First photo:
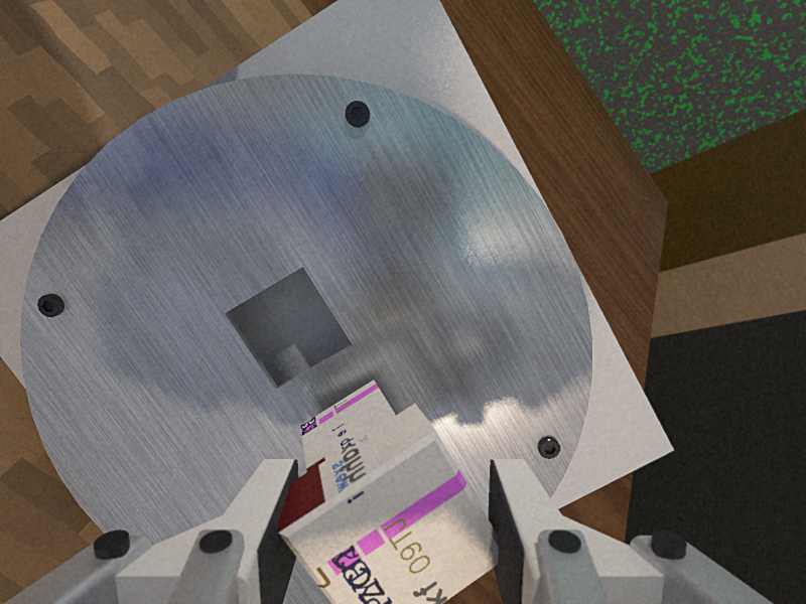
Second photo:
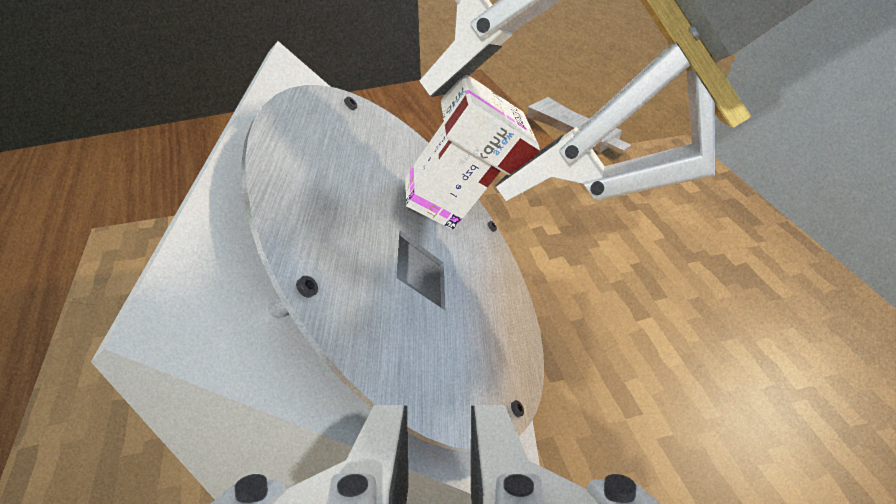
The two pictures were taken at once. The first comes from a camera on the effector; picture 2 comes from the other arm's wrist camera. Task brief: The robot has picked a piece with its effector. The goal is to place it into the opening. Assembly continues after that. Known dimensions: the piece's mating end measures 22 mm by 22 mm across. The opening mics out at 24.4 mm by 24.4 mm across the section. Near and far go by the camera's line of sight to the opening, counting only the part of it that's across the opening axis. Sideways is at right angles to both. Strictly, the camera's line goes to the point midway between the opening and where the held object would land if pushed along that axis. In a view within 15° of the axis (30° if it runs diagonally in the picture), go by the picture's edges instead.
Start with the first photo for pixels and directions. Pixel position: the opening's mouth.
(289, 329)
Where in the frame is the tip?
(358, 435)
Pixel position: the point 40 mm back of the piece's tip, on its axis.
(393, 523)
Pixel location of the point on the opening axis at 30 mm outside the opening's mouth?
(256, 366)
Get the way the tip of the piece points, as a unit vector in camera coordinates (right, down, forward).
[-0.25, -0.16, 0.95]
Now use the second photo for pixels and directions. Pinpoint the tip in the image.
(428, 202)
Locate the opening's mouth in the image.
(422, 269)
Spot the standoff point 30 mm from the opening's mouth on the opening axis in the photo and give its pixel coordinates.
(485, 227)
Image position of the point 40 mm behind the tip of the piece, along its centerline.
(487, 124)
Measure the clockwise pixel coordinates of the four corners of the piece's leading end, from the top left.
(405, 176), (449, 199), (453, 229), (405, 205)
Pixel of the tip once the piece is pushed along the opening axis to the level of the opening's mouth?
(419, 209)
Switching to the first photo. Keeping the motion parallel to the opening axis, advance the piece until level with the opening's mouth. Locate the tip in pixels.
(360, 426)
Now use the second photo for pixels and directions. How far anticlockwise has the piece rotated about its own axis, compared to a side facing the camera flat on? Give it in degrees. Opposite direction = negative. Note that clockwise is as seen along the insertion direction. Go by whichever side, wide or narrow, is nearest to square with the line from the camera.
21
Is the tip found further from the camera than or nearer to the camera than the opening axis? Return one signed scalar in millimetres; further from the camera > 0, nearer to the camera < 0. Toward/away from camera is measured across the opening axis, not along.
26.6
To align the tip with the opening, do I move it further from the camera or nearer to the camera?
nearer
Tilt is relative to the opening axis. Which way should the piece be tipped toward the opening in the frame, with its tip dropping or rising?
rising
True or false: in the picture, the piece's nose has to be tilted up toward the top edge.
True
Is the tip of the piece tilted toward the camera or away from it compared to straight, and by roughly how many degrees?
Away from the camera, 2°
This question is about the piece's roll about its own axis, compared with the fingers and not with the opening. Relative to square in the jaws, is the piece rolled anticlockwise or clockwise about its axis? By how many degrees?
anticlockwise, 29°
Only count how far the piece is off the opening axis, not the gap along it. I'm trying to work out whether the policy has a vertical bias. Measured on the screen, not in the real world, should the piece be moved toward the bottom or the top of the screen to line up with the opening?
Bottom
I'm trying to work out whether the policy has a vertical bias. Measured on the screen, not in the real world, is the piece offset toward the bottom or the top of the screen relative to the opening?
Top
